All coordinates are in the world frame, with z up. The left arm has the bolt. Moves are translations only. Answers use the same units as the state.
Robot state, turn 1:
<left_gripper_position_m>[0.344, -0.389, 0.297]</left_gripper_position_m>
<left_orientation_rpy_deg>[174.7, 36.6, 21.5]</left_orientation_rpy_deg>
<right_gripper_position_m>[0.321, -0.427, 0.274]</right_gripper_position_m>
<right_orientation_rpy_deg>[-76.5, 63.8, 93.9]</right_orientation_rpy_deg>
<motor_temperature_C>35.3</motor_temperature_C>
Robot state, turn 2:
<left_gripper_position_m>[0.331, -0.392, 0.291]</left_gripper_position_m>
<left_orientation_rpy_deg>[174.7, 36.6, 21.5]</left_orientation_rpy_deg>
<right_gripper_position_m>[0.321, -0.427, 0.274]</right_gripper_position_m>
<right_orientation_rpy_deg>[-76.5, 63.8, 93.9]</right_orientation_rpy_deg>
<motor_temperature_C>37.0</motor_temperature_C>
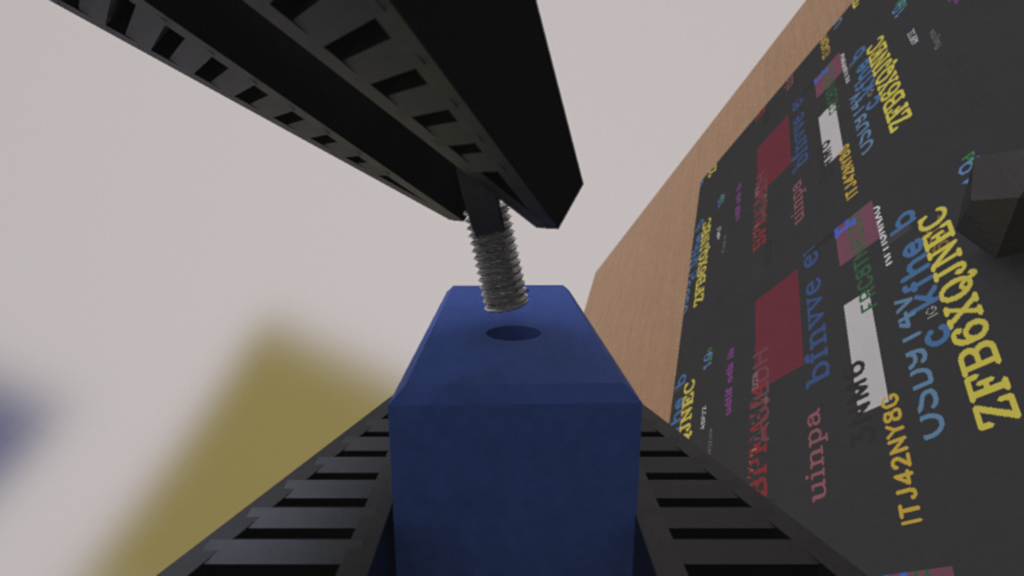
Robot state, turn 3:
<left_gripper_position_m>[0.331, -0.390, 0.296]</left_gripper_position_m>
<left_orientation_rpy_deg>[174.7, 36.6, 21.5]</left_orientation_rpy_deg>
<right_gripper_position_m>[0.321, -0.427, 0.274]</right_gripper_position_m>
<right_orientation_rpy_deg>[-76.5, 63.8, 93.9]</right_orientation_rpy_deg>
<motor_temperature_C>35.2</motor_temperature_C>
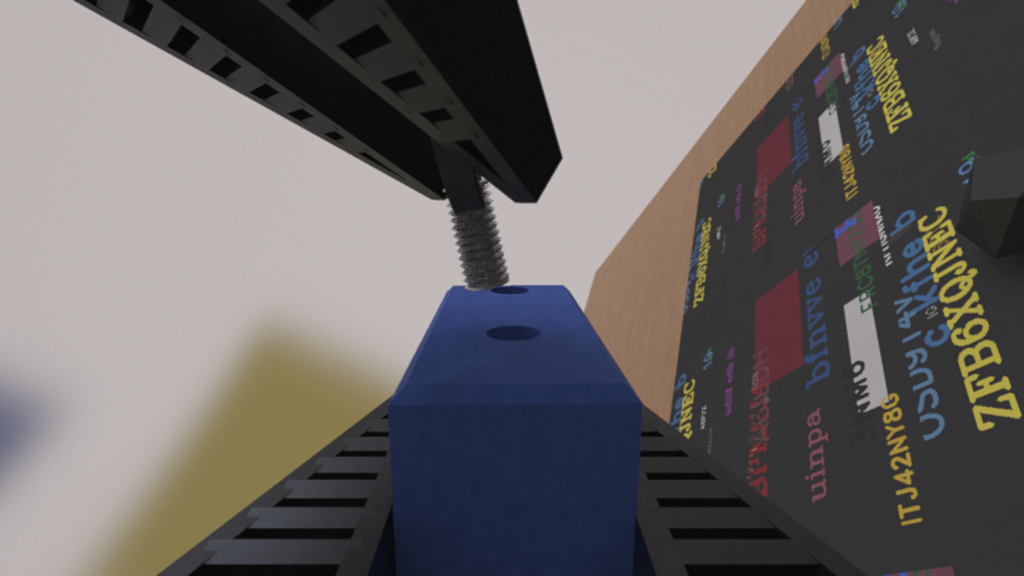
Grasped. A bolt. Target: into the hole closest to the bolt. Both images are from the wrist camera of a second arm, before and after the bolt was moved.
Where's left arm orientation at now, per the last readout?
[174.7, 36.6, 21.5]
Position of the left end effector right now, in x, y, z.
[0.331, -0.390, 0.296]
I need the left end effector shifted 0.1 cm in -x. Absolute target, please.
[0.330, -0.390, 0.296]
